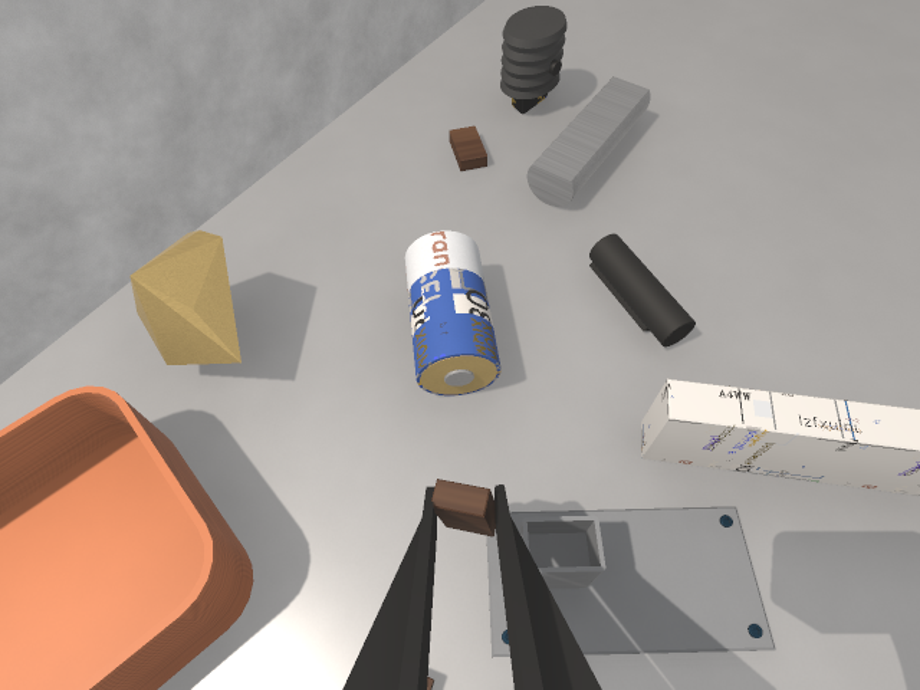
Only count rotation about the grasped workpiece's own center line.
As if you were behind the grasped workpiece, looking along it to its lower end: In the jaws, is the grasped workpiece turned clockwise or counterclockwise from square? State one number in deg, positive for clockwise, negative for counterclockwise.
14

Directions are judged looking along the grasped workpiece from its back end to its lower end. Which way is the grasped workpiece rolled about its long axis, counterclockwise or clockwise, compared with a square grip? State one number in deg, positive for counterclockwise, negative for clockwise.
-14
